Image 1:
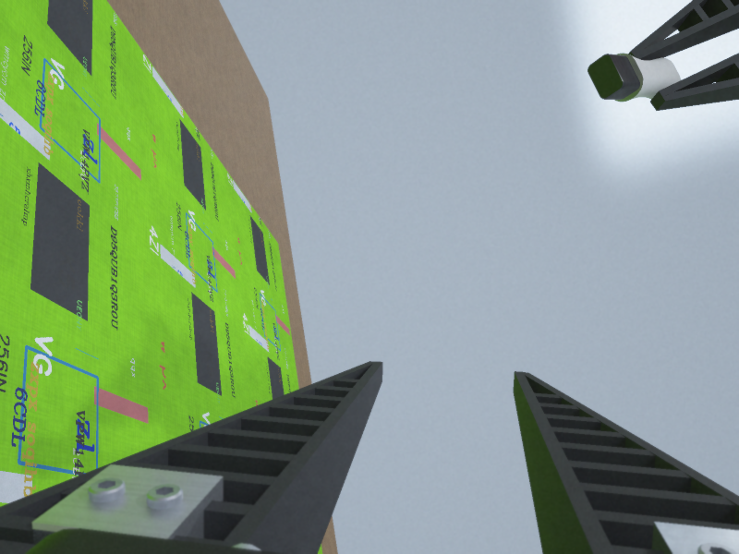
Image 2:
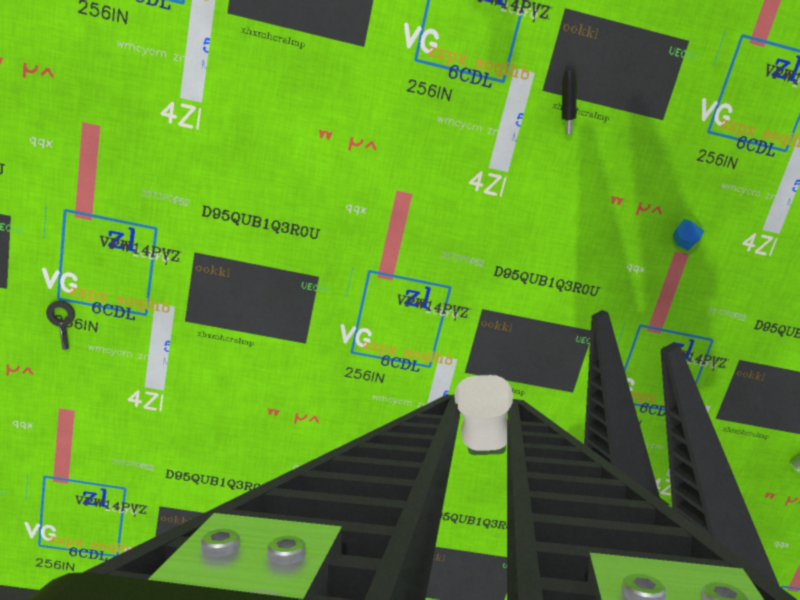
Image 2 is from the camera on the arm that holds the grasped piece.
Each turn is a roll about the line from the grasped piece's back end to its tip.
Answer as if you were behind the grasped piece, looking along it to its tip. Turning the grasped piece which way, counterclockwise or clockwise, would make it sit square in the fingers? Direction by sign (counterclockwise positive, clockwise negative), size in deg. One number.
-7
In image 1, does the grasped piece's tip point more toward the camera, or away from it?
toward
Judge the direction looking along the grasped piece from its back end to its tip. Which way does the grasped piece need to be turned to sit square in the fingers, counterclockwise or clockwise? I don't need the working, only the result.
clockwise
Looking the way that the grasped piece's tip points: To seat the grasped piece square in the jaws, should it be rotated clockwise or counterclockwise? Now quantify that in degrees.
7 degrees clockwise
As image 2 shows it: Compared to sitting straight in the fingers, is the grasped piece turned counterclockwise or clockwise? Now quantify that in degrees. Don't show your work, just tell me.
7 degrees counterclockwise
